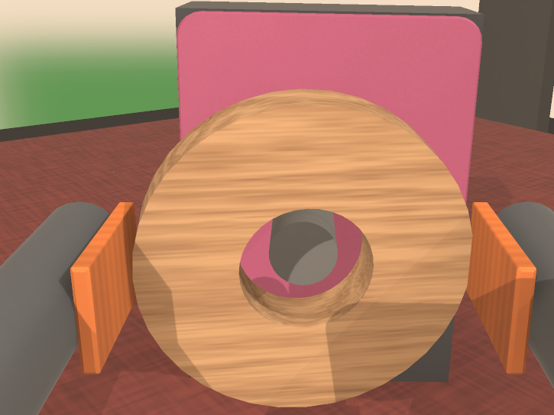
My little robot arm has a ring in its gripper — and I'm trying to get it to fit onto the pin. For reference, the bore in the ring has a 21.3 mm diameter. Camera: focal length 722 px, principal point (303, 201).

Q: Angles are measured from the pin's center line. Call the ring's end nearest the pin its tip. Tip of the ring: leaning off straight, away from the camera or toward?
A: Toward

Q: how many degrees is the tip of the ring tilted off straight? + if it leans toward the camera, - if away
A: +5.0°

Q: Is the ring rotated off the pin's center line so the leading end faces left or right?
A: Left

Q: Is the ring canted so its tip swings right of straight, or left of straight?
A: Left

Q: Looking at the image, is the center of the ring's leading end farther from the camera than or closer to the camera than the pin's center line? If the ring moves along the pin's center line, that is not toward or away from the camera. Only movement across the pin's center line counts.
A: Closer
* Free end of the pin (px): (303, 253)
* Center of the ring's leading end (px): (300, 243)
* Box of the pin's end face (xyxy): [269, 222, 337, 284]
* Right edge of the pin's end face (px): (337, 254)
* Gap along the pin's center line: 8.9 mm
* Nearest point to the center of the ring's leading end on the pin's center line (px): (303, 274)
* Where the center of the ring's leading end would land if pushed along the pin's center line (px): (300, 225)
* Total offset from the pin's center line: 5.7 mm
